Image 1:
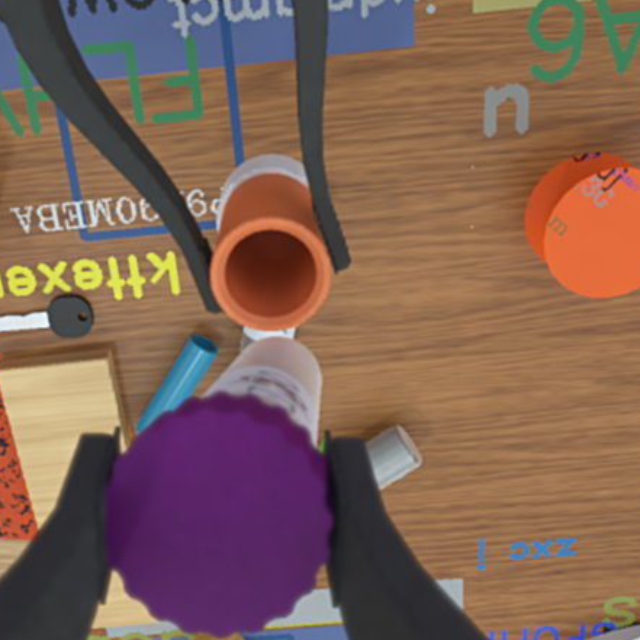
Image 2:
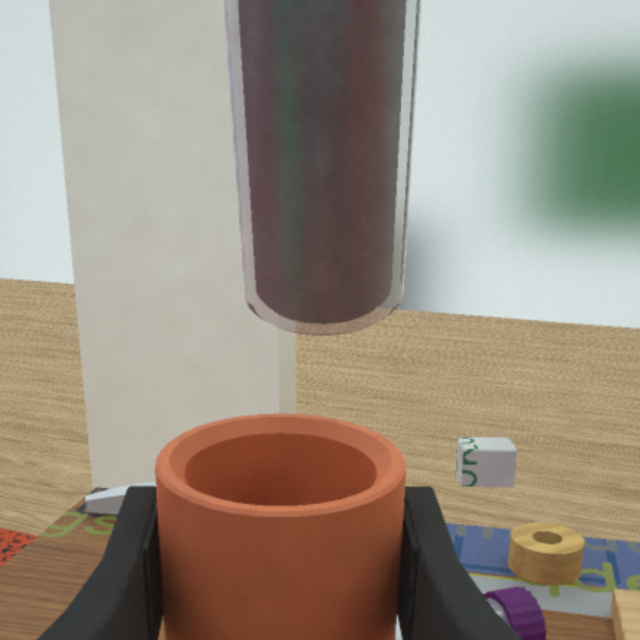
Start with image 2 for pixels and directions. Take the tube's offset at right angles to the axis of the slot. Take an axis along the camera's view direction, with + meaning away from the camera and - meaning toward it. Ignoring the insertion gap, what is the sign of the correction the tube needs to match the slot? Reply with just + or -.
-
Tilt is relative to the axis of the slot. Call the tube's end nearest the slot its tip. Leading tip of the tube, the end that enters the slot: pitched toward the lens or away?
Away
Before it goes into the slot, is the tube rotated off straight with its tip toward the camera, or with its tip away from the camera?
It's rotated with its tip away from the camera.
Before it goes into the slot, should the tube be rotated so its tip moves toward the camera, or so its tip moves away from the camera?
It should be rotated so its tip moves toward the camera.
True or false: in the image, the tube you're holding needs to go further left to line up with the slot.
True
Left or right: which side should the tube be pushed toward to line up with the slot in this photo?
left
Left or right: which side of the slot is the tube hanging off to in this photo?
right
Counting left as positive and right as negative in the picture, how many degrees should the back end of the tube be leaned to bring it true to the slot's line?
-1.7°
